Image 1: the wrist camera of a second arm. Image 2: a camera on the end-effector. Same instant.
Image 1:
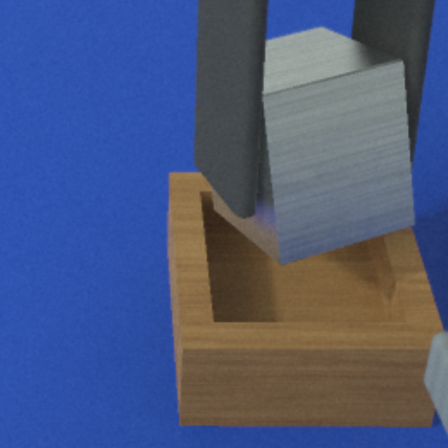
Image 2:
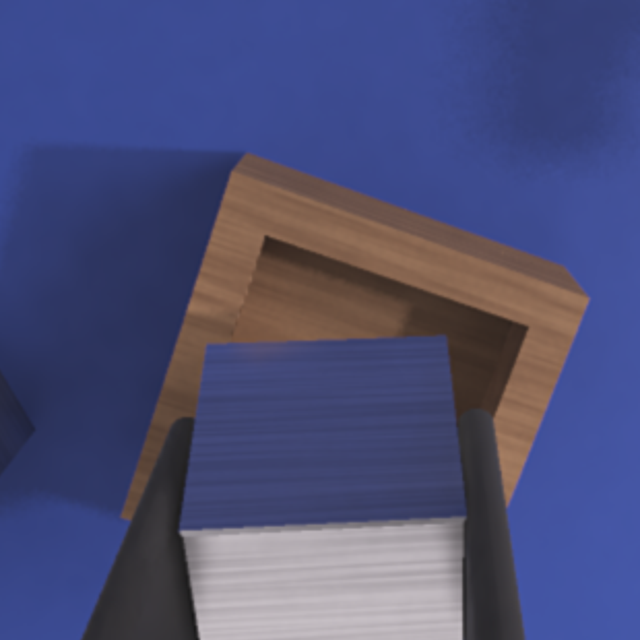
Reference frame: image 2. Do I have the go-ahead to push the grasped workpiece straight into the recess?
Not yet. Tilt the grasped workpiece's tail end 20° toward the camera, pivoting on its leading end. Turn it 21° clockwise, as seen from its tail end. Then slide it straight in.
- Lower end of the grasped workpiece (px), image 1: (310, 218)
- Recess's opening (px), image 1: (296, 252)
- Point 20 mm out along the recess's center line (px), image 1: (306, 167)
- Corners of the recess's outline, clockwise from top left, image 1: (199, 191), (370, 190), (407, 322), (213, 322)
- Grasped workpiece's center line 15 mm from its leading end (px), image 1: (302, 138)
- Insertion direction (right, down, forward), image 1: [0.05, 0.82, 0.58]
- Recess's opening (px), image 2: (354, 408)
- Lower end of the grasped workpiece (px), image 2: (333, 431)
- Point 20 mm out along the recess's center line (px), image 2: (354, 465)
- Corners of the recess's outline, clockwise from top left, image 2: (264, 234), (529, 326), (436, 566), (180, 489)
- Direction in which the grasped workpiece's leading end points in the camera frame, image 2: [-0.11, -0.59, 0.80]
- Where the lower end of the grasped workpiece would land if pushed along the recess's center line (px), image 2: (334, 412)
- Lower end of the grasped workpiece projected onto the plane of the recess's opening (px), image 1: (306, 247)
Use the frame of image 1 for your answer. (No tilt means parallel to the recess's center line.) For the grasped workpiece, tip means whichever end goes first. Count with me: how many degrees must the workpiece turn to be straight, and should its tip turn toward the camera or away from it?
17 degrees, away from the camera.
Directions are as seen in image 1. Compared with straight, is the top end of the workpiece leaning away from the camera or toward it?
Away
